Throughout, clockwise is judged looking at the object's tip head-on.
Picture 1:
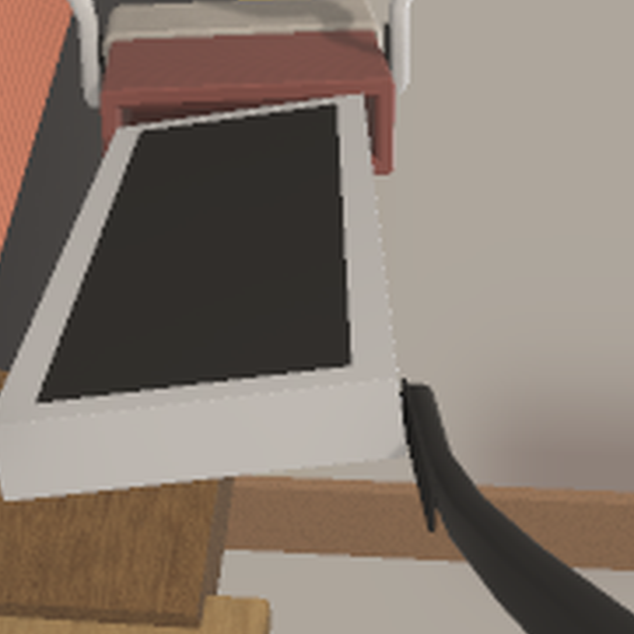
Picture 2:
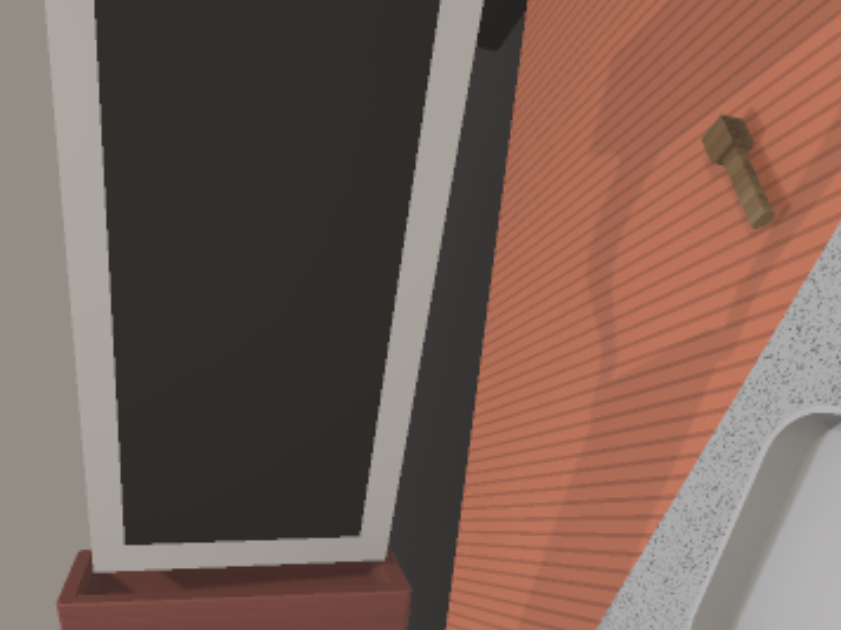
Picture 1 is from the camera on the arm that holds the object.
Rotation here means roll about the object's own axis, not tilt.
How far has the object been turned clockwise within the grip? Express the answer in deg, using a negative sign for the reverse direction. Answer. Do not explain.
+9
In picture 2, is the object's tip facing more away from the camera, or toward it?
away
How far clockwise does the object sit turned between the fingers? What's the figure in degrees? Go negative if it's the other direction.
+9
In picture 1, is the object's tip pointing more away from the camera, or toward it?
away
